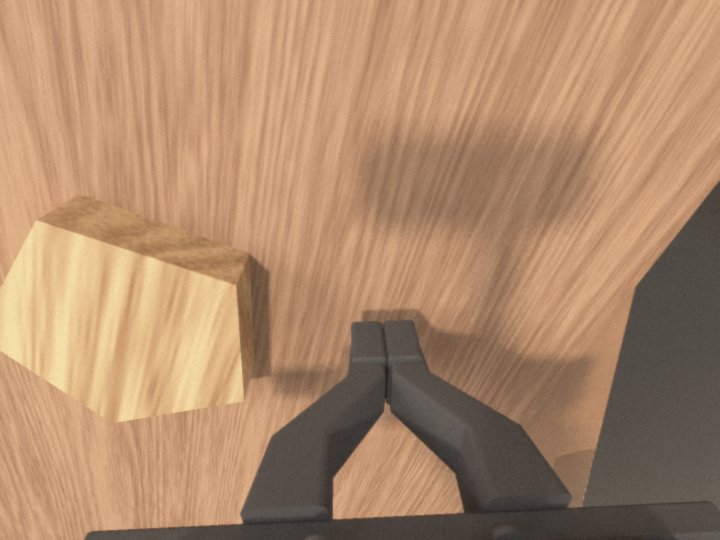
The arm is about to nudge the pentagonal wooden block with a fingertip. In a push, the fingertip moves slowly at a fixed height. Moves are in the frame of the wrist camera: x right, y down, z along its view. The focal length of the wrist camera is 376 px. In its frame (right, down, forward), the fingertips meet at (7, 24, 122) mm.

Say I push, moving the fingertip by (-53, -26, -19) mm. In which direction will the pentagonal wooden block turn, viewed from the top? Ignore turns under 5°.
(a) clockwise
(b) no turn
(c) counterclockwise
c

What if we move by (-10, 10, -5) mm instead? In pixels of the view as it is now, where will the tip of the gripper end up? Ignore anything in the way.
(351, 381)
